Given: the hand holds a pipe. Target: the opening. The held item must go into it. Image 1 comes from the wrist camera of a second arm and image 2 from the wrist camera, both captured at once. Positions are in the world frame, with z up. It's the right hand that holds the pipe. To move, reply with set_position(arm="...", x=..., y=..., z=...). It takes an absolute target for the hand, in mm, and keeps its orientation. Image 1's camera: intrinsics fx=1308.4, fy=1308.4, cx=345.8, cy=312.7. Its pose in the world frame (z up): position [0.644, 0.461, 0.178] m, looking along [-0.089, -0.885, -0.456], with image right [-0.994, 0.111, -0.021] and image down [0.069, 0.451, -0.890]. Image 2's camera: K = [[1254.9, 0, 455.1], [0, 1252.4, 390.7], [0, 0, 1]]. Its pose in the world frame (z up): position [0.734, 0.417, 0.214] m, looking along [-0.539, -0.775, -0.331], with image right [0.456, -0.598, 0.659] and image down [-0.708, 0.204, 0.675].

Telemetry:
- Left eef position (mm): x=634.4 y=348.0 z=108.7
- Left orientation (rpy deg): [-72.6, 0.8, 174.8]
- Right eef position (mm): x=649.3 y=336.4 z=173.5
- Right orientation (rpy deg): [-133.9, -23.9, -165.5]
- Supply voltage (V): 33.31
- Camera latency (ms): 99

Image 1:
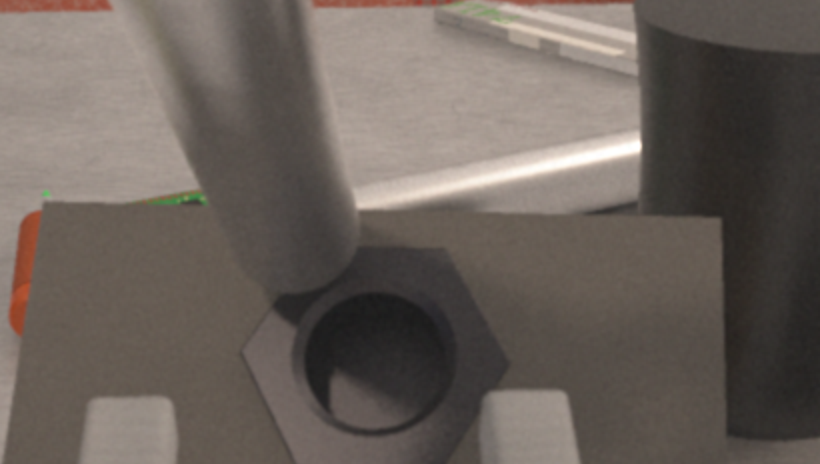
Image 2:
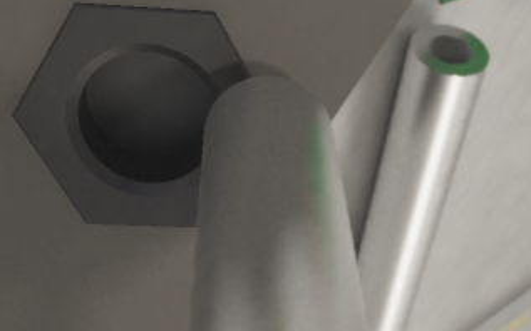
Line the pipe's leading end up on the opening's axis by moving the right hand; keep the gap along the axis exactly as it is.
set_position(arm="right", x=638.9, y=351.6, z=161.5)
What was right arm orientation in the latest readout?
[-133.9, -23.9, -165.5]
